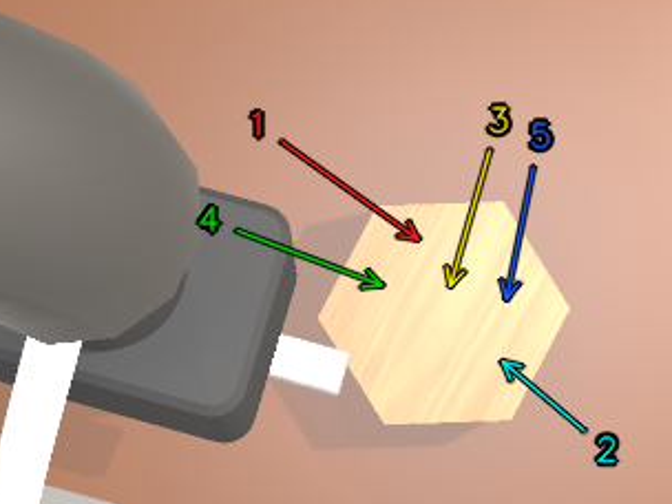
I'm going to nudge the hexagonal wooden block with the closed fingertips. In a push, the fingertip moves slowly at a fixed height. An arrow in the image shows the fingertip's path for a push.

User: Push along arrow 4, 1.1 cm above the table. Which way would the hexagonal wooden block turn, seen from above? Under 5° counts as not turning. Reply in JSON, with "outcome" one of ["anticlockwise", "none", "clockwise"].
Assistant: {"outcome": "none"}
